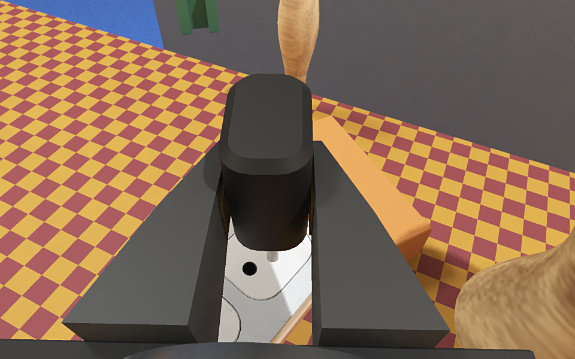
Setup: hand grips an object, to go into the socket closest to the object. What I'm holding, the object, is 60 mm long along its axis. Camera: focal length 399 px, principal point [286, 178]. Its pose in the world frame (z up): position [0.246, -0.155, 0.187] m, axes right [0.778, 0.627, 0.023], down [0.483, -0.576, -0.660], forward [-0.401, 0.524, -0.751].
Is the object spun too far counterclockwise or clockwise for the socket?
Counterclockwise
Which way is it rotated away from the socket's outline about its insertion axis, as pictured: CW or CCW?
CCW
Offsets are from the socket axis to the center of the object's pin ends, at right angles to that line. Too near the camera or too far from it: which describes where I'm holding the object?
Too far from it.
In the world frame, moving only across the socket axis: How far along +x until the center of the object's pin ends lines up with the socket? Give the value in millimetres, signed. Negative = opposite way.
-0.6
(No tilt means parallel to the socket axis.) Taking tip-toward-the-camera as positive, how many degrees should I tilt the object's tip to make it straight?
-1.6 degrees
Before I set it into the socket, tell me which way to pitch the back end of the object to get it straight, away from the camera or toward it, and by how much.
Toward the camera by 1.6°
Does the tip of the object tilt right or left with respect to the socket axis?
right
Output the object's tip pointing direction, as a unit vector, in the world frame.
[-0.01, 0.05, -1.00]
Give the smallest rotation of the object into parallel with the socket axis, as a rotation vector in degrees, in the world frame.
[-3, 9, 1]
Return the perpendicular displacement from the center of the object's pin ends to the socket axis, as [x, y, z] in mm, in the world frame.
[-0.6, -1.4, 0.1]
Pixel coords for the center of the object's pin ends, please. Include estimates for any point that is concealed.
[274, 234]
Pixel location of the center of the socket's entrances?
[265, 252]
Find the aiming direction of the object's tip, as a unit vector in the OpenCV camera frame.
[0.00, 0.63, 0.78]
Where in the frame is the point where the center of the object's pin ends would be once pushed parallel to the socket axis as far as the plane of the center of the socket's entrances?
[269, 250]
